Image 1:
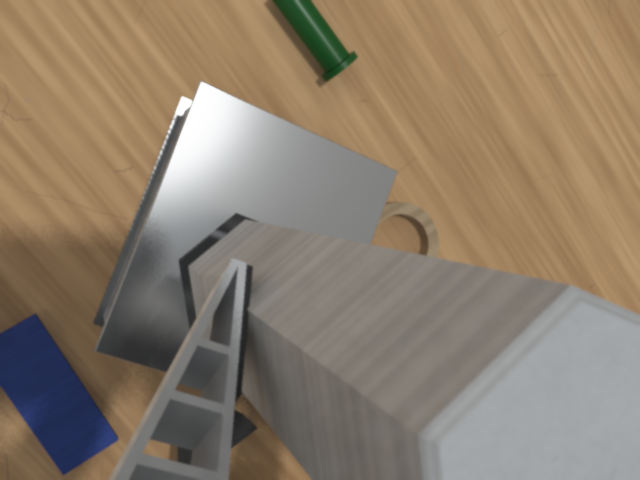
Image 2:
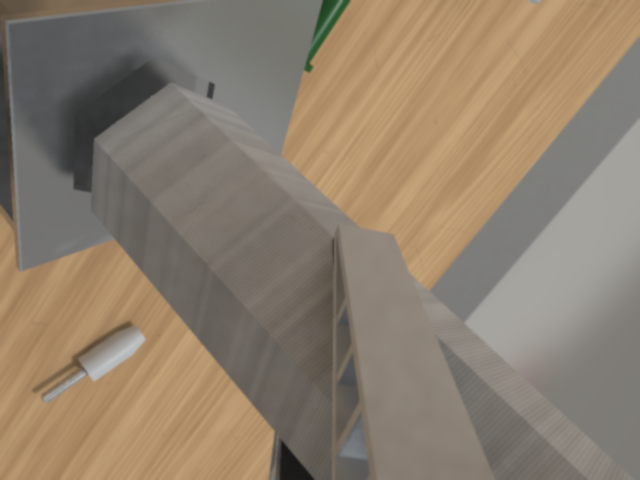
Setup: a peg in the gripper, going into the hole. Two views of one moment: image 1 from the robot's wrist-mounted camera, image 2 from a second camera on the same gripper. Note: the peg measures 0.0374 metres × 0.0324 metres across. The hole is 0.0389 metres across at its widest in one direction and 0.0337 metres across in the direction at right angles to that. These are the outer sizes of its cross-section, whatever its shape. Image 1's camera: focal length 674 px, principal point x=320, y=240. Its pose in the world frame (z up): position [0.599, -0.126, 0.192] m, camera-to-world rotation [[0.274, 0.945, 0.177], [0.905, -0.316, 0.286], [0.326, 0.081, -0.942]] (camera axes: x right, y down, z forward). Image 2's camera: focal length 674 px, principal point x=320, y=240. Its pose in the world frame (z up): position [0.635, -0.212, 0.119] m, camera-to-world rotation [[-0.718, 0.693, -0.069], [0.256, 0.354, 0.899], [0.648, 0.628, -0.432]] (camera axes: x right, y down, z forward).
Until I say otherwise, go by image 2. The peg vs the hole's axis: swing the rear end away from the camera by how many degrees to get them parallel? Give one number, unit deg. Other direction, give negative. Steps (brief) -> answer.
If it were straight, the peg would be seen about 50° from end-on
It's seen about 51° from end-on
Its rear end leans 51 - 50 = 1° further from the camera, so its leading end points nearer to the camera
Answer: -1
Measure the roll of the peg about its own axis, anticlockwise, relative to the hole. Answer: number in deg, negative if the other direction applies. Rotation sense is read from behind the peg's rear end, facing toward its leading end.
0
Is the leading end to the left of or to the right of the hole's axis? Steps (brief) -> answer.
Leading end at x=158, y=153, hole at x=146, y=135
Gap along the axis ≈ 5.5 mm
Pushed straight in, it lands at x=144, y=139
Its miss has a component of 3.9 px to the left
Scale that way ≈ 4.54 px/mm
Offset = 3.9 / 4.54 = 0.9 mm
Answer: Left
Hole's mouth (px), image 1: x=246, y=284
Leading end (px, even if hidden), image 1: x=254, y=289
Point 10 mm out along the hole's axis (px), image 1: x=255, y=289
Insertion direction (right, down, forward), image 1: [-0.33, -0.08, 0.94]
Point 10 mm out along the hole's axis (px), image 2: x=171, y=161
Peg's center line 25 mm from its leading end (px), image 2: x=226, y=224
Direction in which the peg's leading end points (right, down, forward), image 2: [-0.65, -0.63, 0.42]
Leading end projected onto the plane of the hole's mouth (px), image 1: x=249, y=286
